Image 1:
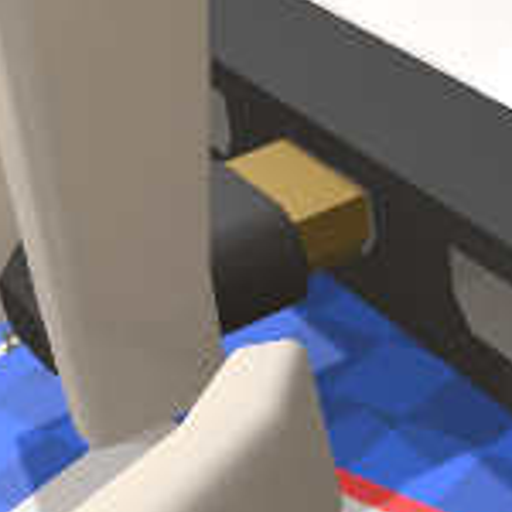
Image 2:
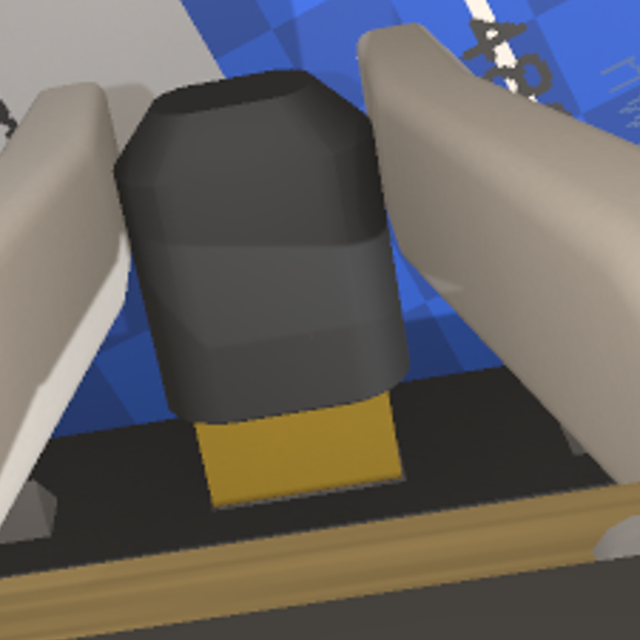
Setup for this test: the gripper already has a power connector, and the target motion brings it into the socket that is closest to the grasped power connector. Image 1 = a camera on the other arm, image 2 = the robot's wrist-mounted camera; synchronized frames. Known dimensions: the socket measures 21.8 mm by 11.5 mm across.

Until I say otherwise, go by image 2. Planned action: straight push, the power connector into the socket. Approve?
Yes. It's lined up and straight, so push it straight in.
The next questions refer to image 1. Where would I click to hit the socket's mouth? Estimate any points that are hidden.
(331, 199)
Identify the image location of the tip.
(329, 198)
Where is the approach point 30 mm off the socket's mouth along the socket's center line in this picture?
(138, 279)
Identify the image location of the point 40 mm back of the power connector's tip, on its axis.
(67, 308)
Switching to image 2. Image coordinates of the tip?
(304, 465)
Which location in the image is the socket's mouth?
(304, 466)
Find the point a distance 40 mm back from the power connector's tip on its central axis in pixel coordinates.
(241, 143)
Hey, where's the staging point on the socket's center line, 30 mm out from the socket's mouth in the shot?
(259, 230)
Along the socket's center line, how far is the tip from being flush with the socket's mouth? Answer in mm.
0.2 mm
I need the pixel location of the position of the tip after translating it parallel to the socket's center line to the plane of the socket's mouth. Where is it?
(304, 467)
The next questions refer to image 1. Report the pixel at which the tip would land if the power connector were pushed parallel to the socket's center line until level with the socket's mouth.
(331, 198)
